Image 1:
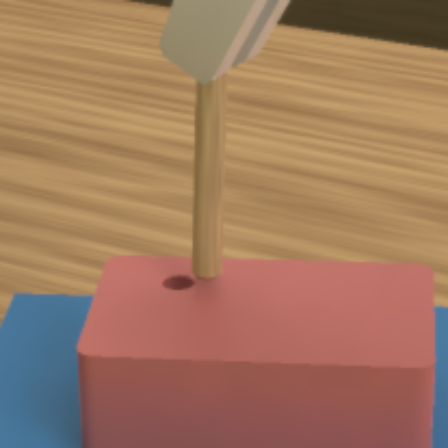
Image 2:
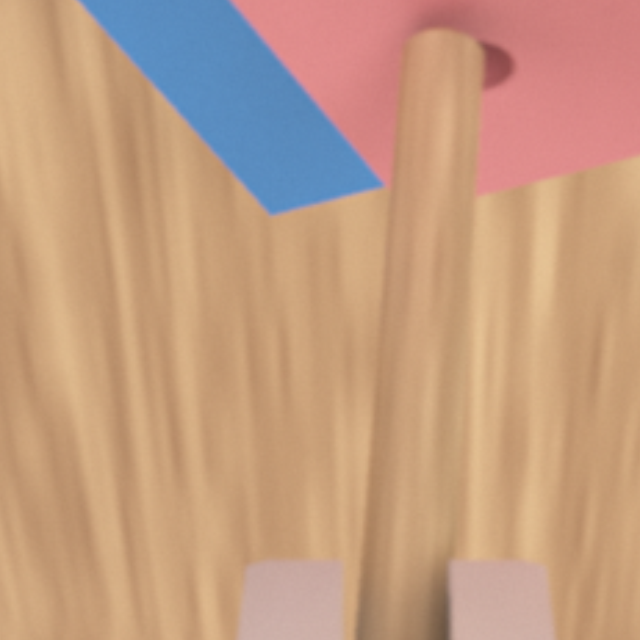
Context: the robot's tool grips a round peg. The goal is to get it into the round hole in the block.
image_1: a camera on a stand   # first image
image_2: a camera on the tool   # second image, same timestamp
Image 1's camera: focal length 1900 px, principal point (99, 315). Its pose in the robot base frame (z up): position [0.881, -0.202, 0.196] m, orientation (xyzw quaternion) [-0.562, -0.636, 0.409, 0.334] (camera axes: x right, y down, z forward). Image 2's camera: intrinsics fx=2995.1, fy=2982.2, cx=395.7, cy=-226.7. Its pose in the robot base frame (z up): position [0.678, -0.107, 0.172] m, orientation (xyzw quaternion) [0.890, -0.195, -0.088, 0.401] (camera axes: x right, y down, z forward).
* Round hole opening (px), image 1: (178, 282)
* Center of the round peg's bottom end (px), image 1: (206, 276)
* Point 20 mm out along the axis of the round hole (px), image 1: (175, 157)
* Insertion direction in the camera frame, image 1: [0.04, 0.90, 0.44]
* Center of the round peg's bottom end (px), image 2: (443, 44)
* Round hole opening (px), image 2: (469, 69)
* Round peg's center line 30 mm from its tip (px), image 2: (408, 550)
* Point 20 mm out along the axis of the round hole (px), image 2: (476, 386)
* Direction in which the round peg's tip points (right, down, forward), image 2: [0.07, -0.75, 0.66]
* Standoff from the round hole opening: 1.3 mm
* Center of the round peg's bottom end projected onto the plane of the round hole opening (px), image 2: (443, 26)
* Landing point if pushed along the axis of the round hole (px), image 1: (206, 283)
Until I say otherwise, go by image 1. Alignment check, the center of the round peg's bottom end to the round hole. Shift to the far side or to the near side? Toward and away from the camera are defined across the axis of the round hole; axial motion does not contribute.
Far side
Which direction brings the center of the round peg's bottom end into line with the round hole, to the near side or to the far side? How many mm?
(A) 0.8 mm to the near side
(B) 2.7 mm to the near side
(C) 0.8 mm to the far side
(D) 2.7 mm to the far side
C
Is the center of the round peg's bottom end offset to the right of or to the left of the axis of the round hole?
Right
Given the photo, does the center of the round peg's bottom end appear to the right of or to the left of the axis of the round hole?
Right
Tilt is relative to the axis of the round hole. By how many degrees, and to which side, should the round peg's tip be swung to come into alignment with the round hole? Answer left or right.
2 degrees, right
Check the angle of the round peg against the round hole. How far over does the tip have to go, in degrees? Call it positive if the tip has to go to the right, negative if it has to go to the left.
+2°
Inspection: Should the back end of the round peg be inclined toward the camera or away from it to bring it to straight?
The back end should be inclined 3° toward the camera.
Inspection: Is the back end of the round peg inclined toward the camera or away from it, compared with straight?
The back end is inclined 3° away from the camera.
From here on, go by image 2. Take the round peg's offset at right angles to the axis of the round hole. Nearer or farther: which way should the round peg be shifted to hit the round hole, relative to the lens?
Farther
